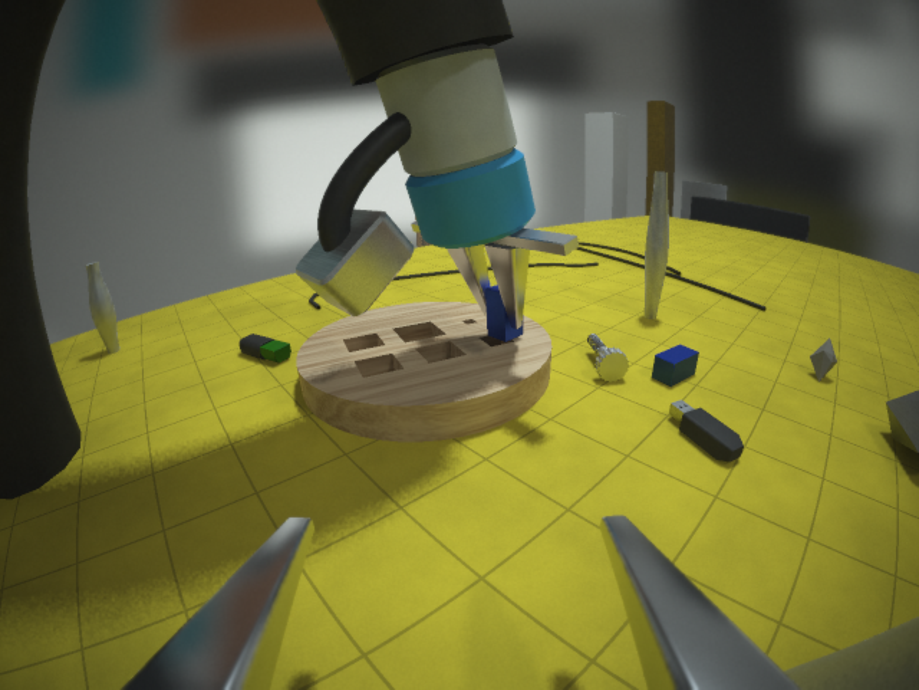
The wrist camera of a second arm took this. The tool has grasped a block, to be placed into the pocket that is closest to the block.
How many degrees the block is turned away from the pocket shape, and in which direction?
15° counterclockwise
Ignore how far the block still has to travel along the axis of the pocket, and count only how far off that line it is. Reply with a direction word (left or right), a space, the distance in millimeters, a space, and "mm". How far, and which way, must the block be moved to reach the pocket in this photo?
left 5 mm
